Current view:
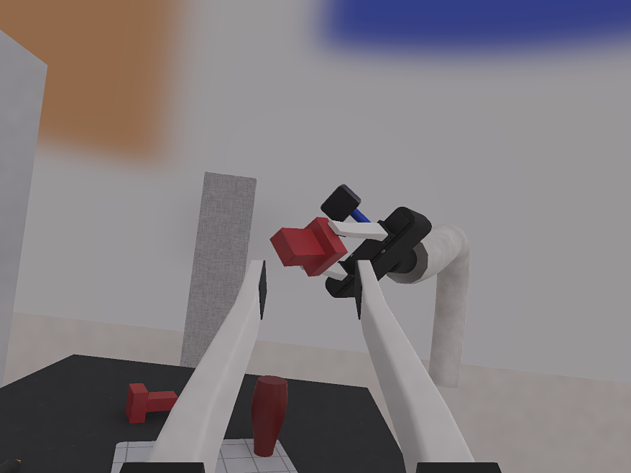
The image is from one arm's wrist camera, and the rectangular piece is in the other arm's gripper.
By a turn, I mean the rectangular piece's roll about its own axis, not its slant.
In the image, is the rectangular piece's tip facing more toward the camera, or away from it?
toward

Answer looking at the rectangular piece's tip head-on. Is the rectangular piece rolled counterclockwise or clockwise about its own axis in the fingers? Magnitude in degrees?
clockwise, 8 degrees

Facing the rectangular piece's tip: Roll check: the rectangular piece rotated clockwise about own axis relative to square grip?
yes

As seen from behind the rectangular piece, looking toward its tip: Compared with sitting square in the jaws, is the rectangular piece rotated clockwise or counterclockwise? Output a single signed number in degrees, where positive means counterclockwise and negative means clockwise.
+8

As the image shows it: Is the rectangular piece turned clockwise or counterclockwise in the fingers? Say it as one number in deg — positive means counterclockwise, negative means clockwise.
-8
